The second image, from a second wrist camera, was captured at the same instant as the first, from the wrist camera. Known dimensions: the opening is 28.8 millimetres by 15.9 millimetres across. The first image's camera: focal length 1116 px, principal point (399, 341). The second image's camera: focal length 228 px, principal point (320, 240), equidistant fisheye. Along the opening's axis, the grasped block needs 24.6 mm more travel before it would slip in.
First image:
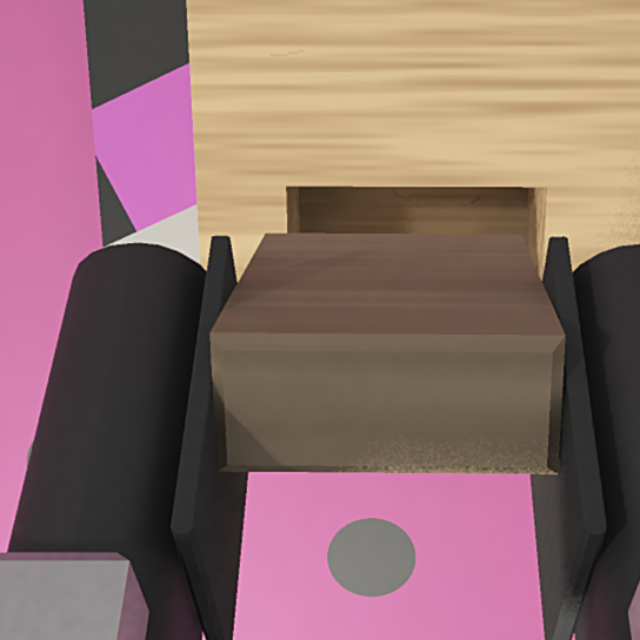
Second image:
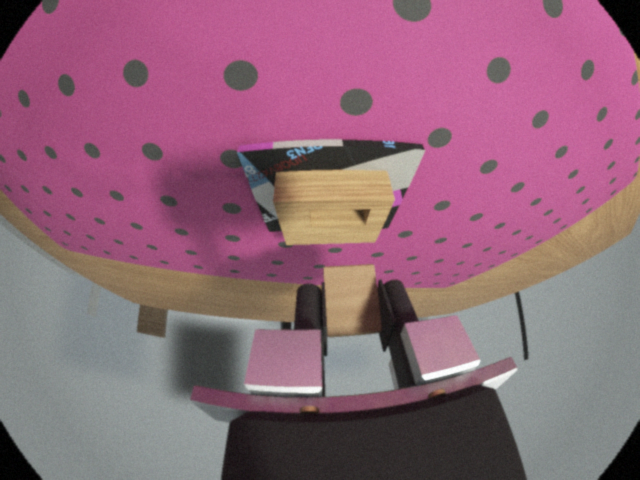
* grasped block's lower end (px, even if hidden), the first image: (393, 284)
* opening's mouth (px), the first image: (415, 256)
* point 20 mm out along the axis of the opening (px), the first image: (420, 306)
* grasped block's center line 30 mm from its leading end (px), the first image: (387, 405)
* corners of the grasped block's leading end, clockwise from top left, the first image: (276, 240), (510, 242), (507, 326), (279, 325)
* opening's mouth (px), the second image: (339, 218)
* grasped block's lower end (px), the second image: (348, 268)
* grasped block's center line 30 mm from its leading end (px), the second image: (353, 333)
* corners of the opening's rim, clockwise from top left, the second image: (309, 210), (370, 209), (365, 225), (310, 227)
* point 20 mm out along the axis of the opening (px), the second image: (342, 256)
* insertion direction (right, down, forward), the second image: [-0.03, -0.90, 0.44]
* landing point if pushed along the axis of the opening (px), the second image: (344, 222)
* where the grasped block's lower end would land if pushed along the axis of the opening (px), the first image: (392, 225)

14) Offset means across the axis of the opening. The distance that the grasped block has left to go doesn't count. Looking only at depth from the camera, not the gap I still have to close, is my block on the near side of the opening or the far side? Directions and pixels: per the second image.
It's on the far side.

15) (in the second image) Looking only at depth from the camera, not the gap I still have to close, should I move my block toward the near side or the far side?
Toward the near side.

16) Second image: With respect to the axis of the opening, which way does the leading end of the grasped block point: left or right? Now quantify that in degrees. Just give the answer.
left, 0.9 degrees

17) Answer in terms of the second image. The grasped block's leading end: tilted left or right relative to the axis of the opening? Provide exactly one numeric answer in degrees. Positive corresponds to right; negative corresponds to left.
-0.9

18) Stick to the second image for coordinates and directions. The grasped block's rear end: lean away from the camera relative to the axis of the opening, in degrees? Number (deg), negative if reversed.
+0.2
